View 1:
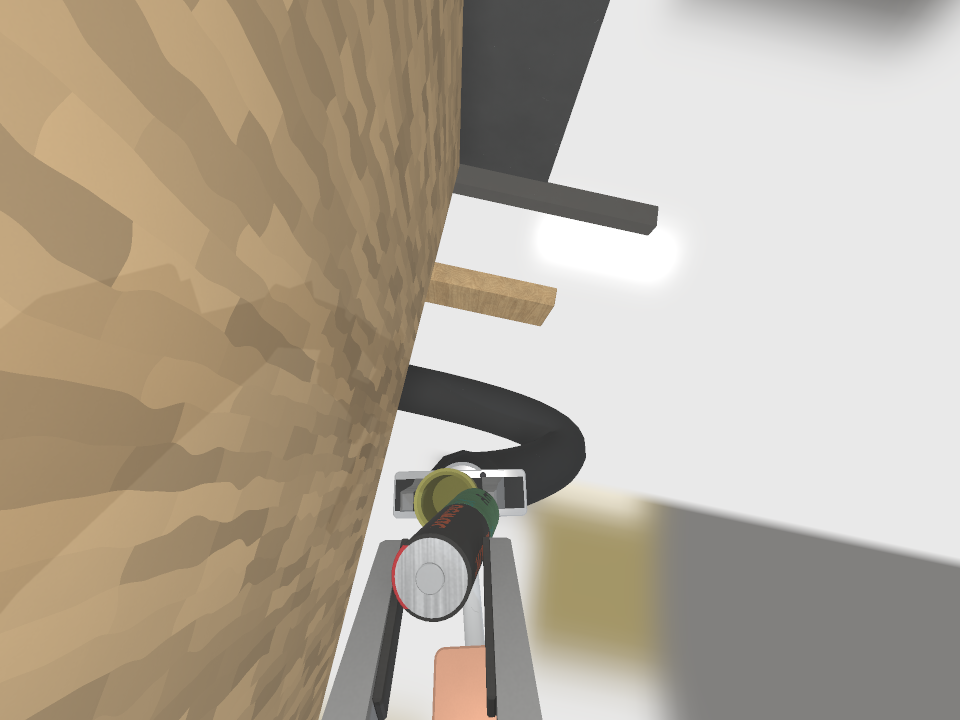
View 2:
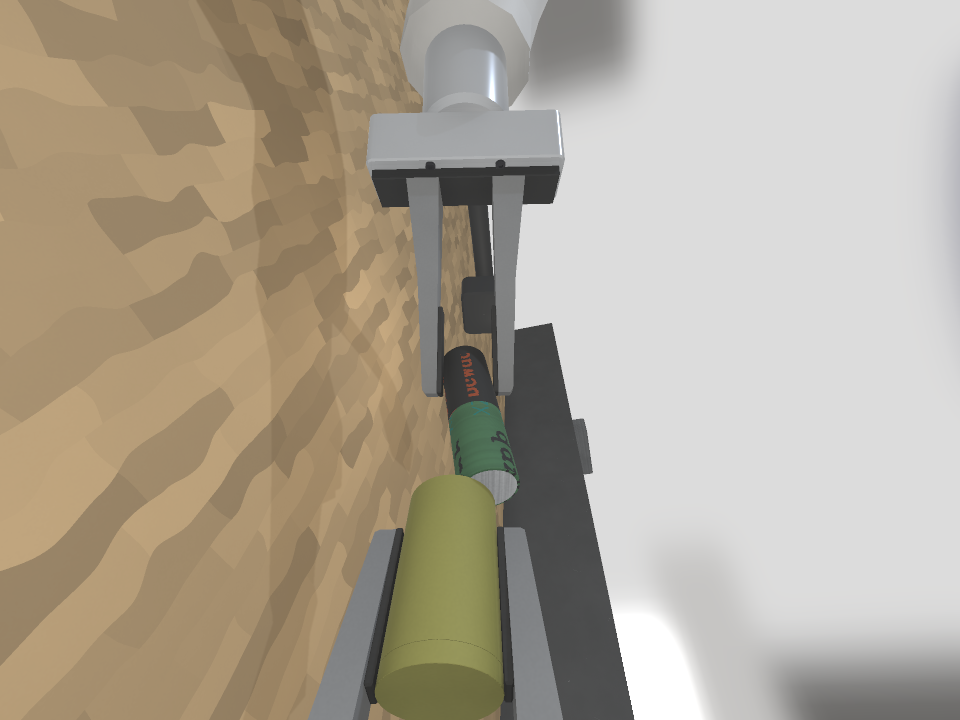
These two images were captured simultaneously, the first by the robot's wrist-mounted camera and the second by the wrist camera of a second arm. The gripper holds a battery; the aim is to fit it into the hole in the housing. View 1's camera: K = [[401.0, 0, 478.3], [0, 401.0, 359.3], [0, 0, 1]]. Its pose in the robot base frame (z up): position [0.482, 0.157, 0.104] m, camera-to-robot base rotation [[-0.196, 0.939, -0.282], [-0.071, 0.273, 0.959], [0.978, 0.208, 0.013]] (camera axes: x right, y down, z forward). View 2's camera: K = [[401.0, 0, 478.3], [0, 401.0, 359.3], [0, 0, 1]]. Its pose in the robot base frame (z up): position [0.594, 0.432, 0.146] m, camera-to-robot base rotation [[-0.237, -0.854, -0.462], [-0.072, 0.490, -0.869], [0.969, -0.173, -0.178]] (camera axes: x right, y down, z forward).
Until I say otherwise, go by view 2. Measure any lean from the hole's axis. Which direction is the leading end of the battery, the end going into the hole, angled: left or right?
right
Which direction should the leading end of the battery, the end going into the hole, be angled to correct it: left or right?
left
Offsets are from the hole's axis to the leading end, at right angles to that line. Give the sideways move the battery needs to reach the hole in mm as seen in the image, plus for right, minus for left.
-11.9 mm
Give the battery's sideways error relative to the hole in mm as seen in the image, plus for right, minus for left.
+11.9 mm
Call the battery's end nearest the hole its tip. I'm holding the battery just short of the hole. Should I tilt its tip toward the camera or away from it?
Toward the camera.
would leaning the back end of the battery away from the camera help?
yes
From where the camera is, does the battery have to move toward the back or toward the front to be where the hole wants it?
back
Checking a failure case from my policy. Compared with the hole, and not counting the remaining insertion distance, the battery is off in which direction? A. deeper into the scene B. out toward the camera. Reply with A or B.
B
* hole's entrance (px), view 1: [446, 501]
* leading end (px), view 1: [474, 513]
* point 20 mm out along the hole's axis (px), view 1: [442, 504]
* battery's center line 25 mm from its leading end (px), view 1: [463, 529]
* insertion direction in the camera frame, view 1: [0.00, 0.29, 0.96]
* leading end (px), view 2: [489, 489]
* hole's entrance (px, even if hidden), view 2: [452, 506]
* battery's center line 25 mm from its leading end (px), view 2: [477, 433]
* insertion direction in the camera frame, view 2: [0.00, 0.48, -0.88]
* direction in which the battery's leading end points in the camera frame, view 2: [0.15, 0.59, -0.80]
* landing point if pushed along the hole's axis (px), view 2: [489, 494]
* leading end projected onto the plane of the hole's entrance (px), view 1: [474, 513]
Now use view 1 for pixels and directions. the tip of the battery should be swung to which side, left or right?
left
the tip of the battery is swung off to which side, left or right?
right
